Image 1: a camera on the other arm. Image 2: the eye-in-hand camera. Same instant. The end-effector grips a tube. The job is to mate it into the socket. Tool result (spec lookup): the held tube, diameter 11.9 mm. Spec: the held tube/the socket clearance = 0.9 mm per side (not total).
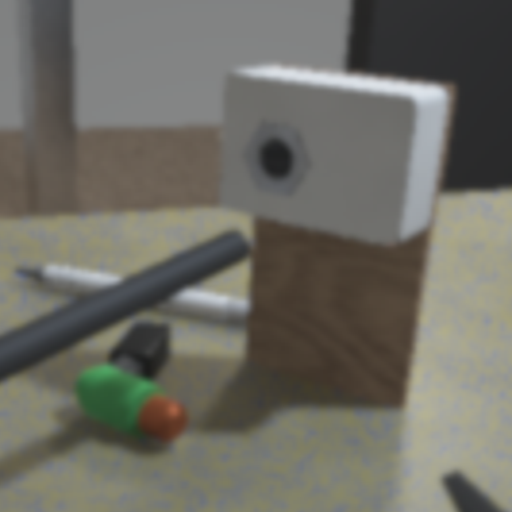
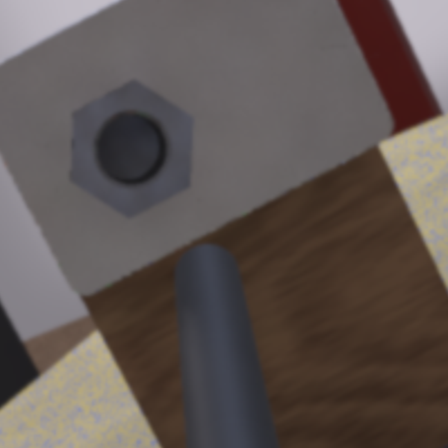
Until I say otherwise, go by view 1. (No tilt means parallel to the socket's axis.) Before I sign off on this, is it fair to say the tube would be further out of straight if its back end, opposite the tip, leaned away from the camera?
Yes
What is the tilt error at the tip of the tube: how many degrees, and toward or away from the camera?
10.5° toward the camera
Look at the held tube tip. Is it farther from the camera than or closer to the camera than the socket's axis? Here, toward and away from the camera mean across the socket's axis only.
farther
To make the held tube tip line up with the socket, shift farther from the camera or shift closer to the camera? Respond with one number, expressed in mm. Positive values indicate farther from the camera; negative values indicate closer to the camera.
-10.6
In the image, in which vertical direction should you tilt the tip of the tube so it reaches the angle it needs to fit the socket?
Down
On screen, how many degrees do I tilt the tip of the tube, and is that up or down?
3.2°, down
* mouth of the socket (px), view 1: [275, 159]
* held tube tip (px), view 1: [236, 245]
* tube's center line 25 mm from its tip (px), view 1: [185, 270]
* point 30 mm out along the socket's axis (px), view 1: [226, 173]
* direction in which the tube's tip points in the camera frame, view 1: [0.66, -0.40, 0.63]
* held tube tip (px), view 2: [206, 275]
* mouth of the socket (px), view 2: [132, 149]
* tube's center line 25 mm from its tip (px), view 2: [213, 320]
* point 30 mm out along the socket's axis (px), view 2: [141, 154]
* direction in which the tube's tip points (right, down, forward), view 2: [0.00, -0.33, 0.94]
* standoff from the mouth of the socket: 22.6 mm
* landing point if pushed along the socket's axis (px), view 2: [194, 262]
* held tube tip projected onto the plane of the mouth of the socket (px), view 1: [271, 231]
